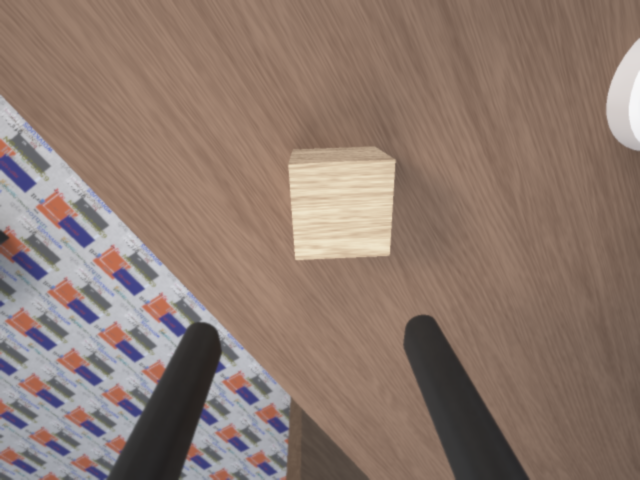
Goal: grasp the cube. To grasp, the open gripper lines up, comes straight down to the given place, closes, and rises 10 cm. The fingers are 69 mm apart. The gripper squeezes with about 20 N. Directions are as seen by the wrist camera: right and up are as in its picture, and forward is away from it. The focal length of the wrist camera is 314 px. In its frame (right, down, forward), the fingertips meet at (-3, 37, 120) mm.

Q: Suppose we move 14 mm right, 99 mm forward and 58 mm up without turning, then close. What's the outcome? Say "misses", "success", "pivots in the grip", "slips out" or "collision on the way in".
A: success
